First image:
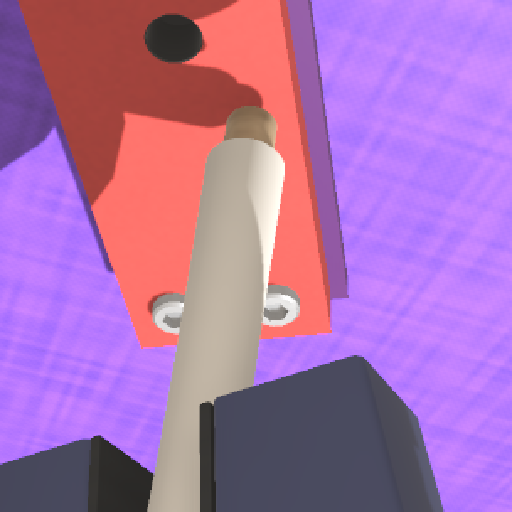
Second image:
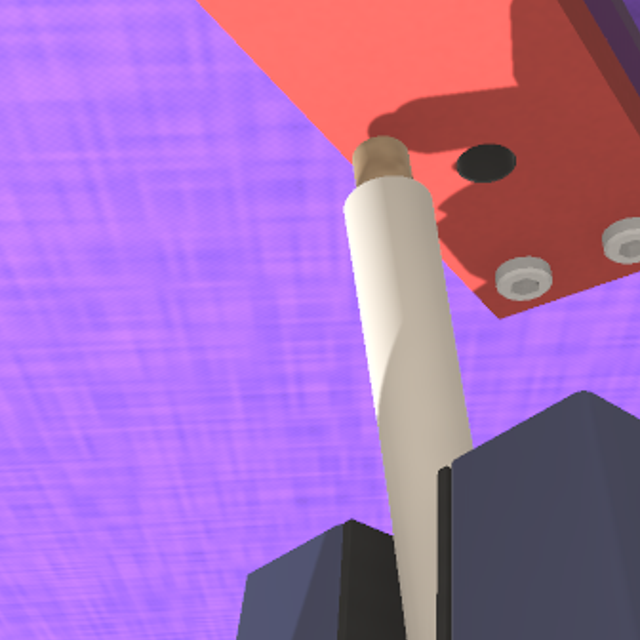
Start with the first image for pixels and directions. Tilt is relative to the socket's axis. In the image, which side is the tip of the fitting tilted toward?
Right
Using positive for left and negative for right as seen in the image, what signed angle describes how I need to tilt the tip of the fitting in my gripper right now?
4°
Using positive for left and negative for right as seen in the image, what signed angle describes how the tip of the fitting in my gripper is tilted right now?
-4°
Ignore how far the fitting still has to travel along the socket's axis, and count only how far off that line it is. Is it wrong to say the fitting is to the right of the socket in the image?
No
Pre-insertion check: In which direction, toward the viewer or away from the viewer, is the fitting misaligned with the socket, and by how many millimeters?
Away from the viewer, 6.0 mm
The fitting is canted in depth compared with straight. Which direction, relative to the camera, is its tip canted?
Toward the camera
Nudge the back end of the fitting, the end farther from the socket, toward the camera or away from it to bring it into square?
Toward the camera
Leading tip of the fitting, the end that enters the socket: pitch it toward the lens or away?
Away
